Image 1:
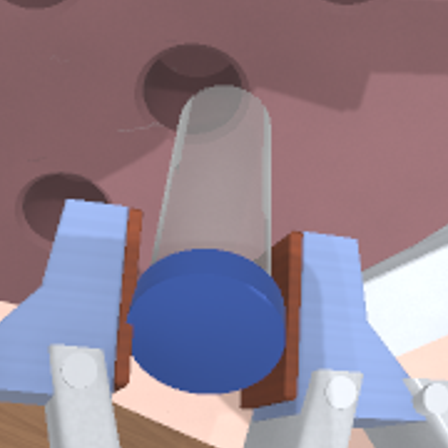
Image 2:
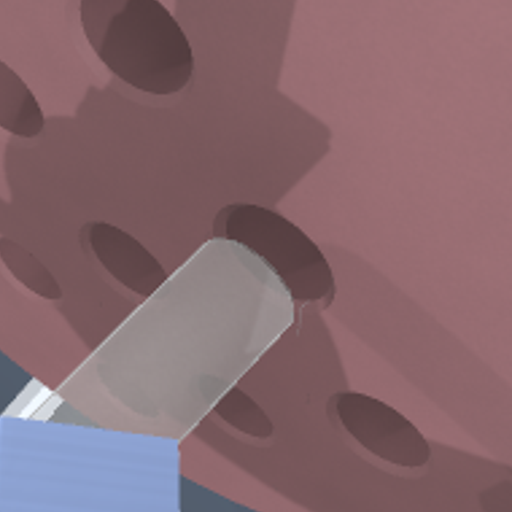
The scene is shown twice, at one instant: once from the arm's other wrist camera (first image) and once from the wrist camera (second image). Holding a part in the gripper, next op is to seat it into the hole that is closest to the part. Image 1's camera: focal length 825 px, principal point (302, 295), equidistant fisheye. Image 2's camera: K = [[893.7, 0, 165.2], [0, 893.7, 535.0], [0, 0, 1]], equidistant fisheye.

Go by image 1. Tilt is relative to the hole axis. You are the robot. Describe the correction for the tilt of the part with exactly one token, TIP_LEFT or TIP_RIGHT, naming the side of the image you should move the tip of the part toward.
TIP_LEFT

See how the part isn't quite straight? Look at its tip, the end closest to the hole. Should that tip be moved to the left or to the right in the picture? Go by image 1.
Left

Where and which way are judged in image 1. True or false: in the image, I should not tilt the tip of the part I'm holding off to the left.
False

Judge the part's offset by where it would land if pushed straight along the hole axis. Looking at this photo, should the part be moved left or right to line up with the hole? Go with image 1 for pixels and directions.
It should be moved left.

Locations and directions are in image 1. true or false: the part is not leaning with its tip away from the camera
false

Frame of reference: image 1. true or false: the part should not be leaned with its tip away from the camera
true

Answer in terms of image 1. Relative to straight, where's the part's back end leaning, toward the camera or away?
It's leaning toward the camera.

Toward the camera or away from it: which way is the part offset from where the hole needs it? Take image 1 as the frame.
Away
